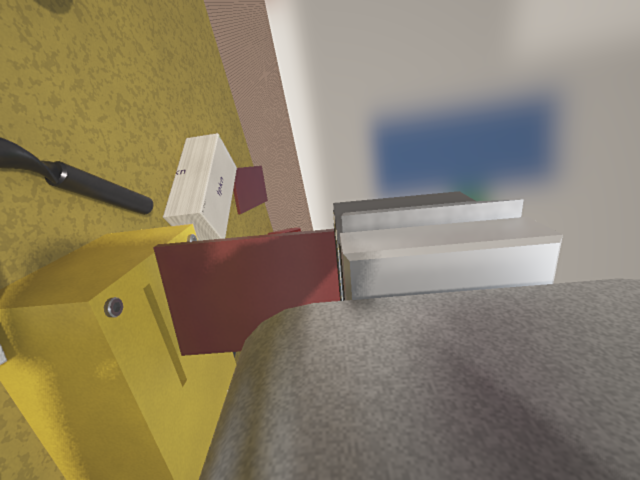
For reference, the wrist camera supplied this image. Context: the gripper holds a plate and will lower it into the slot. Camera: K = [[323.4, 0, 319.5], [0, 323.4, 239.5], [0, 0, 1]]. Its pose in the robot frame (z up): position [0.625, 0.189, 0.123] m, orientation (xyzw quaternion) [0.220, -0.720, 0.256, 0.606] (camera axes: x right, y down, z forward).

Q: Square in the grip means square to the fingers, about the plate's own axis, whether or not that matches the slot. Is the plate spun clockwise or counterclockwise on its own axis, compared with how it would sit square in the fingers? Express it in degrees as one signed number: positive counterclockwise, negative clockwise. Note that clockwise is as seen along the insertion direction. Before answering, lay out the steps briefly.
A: Across its tip, its midline runs from [155, 245] to [182, 353]
Square in the fingers, that would run from [152, 247] to [184, 350]
So it's rolled about 5° clockwise
So: -5

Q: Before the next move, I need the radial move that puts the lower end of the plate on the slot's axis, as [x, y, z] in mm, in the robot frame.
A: [-7.9, 9.2, 0.0]

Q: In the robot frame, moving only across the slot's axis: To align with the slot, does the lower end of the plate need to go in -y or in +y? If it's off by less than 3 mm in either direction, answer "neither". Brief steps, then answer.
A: Move down in the image ≈ 11.8 mm, along [-0.47, 0.89, 0.00]
Move away from the camera ≈ 2.7 mm, along [-0.89, -0.47, 0.00]
y: 11.8 × 0.89 + 2.7 × -0.47 = 9.2 mm
So: +y

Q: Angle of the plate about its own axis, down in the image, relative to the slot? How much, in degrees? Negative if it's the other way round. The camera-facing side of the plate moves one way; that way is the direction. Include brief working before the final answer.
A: Across its tip, its midline runs from [155, 245] to [182, 353]
Matched to the slot, that would run from [152, 247] to [184, 350]
So it's rolled about 5° up in the image
So: -5

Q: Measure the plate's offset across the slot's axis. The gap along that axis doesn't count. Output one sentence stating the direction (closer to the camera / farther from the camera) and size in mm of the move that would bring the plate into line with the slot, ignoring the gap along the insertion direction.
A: Move it 2.7 mm farther from the camera.

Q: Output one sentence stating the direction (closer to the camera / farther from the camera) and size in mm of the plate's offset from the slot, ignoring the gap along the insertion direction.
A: The plate is 2.7 mm closer to the camera.

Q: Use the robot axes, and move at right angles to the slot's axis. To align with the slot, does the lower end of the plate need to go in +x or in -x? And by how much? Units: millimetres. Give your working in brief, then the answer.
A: Move down in the image ≈ 11.8 mm, along [-0.47, 0.89, 0.00]
Move away from the camera ≈ 2.7 mm, along [-0.89, -0.47, 0.00]
x: 11.8 × -0.47 + 2.7 × -0.89 = -7.9 mm
So: -x, 7.9 mm

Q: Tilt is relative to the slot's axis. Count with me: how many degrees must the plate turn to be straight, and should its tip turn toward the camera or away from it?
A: 6 degrees, away from the camera.

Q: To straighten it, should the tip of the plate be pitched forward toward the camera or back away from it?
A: The tip should be pitched back away from the camera.

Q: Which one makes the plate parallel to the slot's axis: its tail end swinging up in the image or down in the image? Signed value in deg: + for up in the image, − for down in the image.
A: 0

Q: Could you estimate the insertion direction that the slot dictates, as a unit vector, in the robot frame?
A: [0.00, 0.00, -1.00]
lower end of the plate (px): [169, 302]
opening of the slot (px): [167, 338]
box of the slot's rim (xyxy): [143, 283, 187, 387]
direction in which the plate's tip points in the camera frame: [-1.00, 0.09, 0.04]
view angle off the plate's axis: 63 deg
